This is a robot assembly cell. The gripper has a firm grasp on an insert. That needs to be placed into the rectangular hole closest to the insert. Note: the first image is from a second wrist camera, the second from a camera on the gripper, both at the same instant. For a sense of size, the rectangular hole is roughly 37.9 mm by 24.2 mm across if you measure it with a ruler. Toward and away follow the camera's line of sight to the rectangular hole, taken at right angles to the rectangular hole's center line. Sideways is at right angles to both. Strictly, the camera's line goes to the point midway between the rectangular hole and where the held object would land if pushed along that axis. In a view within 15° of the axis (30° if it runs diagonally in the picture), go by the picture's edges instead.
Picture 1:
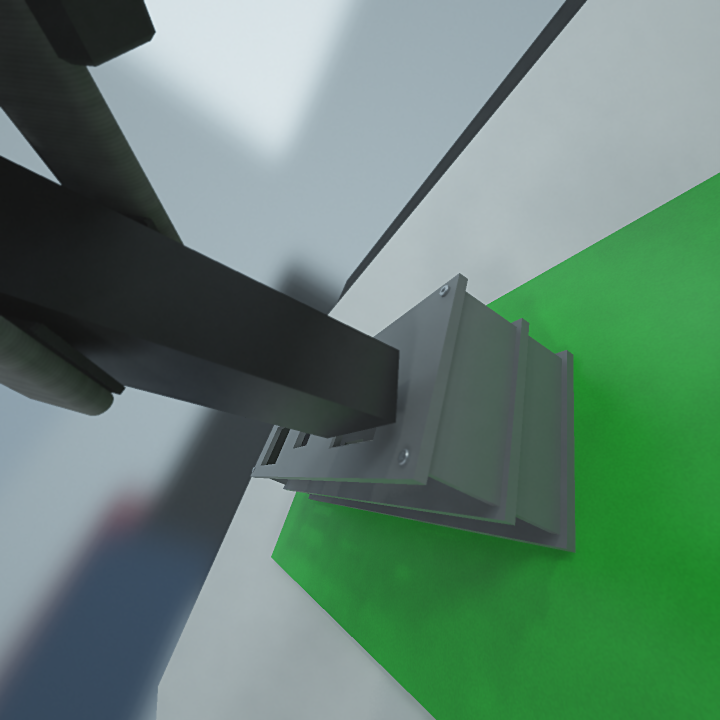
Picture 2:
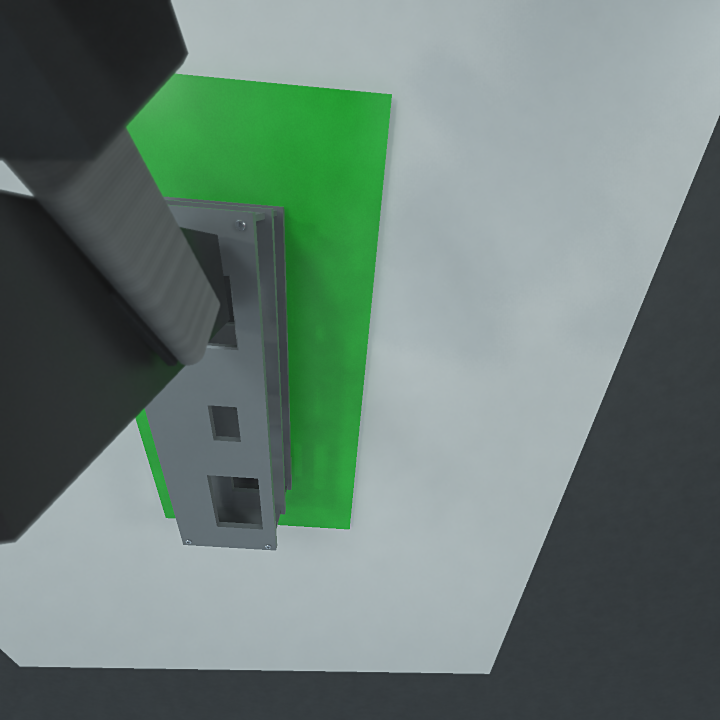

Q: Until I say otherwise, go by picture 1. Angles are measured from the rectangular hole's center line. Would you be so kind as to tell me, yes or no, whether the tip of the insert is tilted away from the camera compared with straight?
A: Yes
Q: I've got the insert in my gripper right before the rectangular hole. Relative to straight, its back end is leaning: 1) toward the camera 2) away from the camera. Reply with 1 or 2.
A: 1
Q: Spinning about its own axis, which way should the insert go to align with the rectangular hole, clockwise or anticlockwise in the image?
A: It should go clockwise.
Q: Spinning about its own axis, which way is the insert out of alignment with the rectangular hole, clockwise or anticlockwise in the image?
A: It's out anticlockwise.
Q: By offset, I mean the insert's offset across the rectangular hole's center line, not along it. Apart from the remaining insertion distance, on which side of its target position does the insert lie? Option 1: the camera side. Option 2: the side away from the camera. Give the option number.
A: 1
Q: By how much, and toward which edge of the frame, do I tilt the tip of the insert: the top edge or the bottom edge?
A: 7° toward the bottom edge
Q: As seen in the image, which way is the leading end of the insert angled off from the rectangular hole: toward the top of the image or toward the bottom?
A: top
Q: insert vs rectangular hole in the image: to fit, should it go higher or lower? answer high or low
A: low
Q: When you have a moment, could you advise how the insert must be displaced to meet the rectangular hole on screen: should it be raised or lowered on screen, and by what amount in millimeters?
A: Lowered, 6 mm
